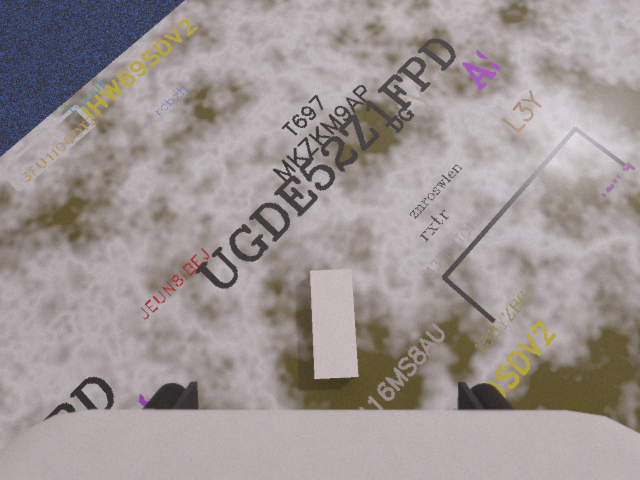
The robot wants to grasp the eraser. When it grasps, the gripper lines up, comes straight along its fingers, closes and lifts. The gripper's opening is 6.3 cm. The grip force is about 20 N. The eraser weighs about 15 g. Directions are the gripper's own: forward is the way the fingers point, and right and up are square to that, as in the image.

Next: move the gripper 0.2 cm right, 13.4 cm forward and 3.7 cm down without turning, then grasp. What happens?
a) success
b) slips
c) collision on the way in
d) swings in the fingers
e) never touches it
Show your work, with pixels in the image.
Open fingertips: [274, 351] and [387, 351]
Their height above the table: 0.9 cm
Way in: clear.
The fingers overlap it by 0.7 cm from their tips.
Width at the pads: 2.3 cm
Once gripped, the pads press on it head-on.
Weight: about 15 g
Center of mass: [333, 322]
The pads can hold that.
Answer: a
